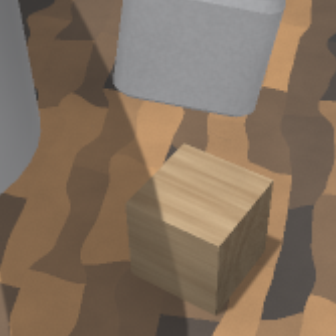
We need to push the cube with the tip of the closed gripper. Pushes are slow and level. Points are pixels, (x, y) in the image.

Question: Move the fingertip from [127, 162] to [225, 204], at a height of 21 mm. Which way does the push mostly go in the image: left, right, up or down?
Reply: right

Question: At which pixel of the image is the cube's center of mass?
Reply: [199, 228]

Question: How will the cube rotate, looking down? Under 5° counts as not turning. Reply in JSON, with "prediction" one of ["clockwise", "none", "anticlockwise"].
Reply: {"prediction": "clockwise"}
